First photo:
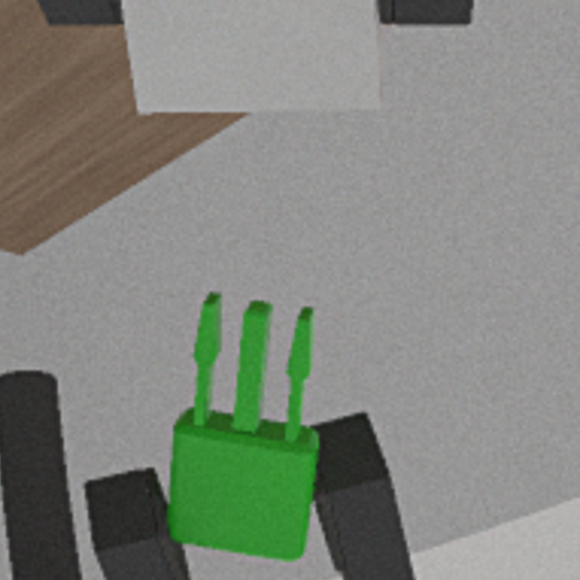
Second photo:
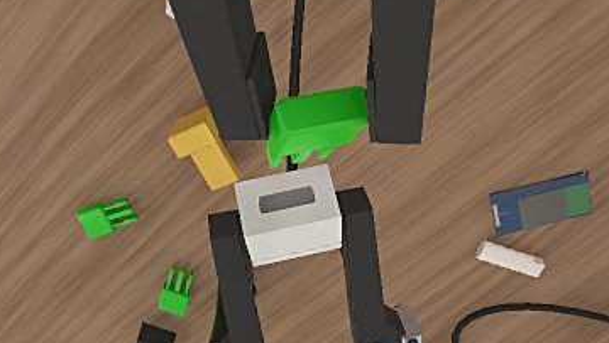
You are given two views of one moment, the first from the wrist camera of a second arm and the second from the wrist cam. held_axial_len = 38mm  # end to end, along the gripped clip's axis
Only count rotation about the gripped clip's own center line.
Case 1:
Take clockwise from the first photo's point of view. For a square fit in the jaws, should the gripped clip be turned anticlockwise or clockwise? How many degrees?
anticlockwise, 17 degrees
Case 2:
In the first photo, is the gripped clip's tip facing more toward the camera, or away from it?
toward
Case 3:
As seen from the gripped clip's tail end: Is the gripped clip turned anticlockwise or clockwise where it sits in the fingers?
anticlockwise
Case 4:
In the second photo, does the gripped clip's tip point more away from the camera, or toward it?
away
